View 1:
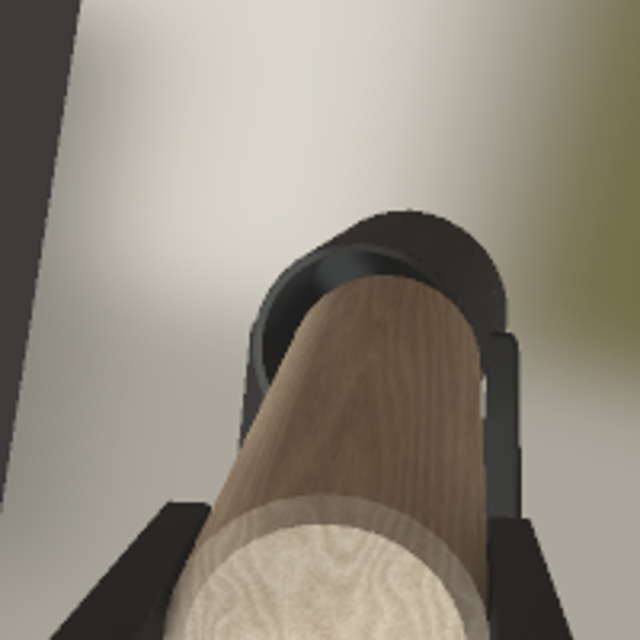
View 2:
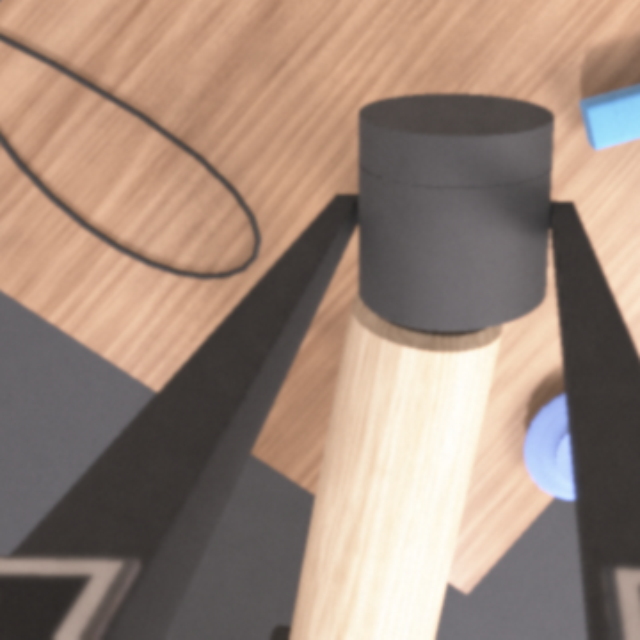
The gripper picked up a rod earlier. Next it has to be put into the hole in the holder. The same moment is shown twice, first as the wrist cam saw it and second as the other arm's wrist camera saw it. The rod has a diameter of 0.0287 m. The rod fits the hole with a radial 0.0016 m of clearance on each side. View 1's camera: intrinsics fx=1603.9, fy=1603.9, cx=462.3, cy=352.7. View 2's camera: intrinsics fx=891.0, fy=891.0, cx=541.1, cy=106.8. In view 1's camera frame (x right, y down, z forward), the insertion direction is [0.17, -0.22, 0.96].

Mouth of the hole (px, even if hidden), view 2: x=453, y=289
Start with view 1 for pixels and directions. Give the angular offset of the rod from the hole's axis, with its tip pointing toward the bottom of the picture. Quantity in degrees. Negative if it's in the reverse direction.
0
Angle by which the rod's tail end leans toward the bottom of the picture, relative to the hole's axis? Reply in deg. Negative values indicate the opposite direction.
0
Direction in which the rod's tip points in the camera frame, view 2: [0.21, -0.96, -0.20]
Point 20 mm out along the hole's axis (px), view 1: x=329, y=386
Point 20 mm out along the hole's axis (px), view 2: x=451, y=387
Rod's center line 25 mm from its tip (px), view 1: x=376, y=410
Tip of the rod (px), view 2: x=429, y=304
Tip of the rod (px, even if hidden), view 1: x=385, y=366
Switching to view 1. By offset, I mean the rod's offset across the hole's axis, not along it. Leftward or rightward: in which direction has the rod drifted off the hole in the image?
Rightward
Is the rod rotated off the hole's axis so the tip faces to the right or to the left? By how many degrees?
Left, 10°
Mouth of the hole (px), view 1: x=362, y=354
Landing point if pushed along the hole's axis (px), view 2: x=430, y=290
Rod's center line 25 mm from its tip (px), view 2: x=405, y=422
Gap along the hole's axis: 3 mm
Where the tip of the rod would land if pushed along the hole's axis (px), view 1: x=389, y=362
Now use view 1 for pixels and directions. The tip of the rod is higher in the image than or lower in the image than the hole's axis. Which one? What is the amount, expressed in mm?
Lower, 1 mm
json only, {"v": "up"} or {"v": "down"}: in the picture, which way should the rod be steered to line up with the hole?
{"v": "up"}
